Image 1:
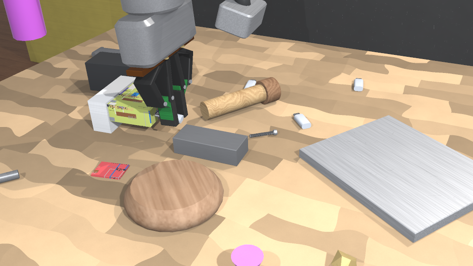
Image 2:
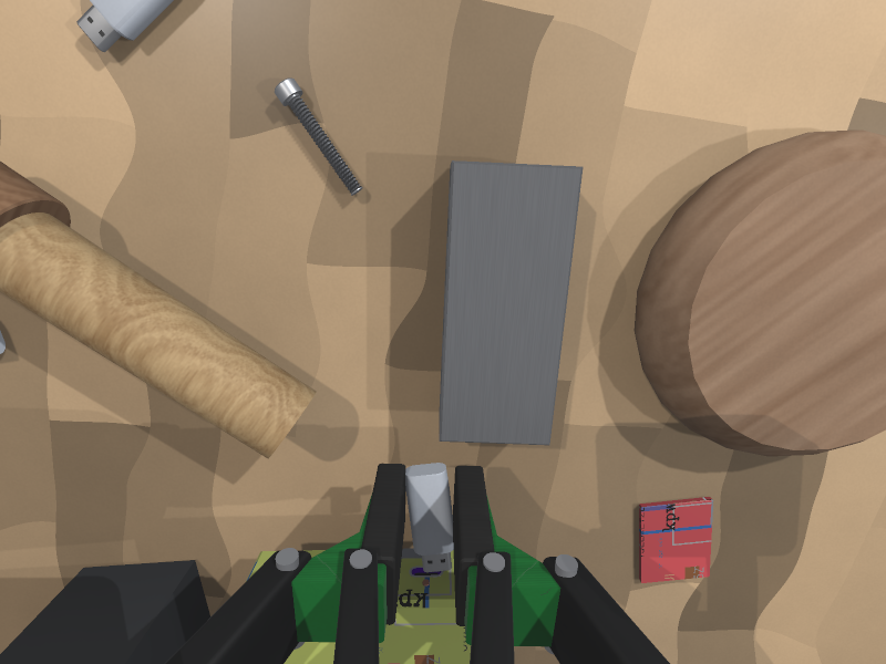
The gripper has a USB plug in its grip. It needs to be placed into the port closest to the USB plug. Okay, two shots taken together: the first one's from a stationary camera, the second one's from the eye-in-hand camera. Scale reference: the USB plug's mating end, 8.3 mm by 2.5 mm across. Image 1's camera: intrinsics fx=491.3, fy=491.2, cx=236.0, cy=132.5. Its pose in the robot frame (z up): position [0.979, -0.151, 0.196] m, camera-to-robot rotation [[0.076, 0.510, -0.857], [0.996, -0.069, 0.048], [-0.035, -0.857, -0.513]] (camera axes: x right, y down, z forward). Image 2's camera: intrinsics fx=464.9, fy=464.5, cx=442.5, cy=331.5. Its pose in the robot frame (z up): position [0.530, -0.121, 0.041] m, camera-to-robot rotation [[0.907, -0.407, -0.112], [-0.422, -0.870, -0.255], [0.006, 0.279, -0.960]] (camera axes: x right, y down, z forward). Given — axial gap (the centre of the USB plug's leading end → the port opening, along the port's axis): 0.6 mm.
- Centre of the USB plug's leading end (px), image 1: [156, 114]
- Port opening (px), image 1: [157, 112]
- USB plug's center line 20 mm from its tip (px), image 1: [172, 117]
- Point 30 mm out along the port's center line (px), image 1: [181, 116]
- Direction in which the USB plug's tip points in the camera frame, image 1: [-0.97, -0.20, 0.16]
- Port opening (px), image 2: [426, 571]
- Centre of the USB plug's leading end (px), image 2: [437, 569]
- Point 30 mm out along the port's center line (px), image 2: [423, 480]
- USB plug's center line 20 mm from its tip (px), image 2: [429, 504]
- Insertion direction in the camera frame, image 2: [0.02, 0.96, 0.28]
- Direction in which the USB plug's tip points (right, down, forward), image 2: [0.11, 0.98, 0.16]
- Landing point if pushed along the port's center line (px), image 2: [437, 570]
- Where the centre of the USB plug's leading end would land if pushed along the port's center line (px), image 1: [155, 113]

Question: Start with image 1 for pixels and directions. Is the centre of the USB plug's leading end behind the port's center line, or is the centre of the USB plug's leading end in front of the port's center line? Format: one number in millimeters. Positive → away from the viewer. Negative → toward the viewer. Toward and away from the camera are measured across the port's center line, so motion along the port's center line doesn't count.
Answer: -2.7

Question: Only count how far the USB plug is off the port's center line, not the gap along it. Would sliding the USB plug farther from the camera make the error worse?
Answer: No

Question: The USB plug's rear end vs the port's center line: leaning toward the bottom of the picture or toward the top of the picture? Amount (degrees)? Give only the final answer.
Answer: 3° down

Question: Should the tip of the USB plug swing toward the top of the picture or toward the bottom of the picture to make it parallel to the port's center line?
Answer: Down

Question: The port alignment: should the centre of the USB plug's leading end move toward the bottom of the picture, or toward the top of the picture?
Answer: Up

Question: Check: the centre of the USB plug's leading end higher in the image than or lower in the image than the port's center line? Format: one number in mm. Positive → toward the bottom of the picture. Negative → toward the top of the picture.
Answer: 1.9

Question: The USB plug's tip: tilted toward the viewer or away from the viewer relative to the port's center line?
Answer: Toward

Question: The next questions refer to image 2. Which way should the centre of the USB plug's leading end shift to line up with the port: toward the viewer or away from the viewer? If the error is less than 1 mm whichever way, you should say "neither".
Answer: neither
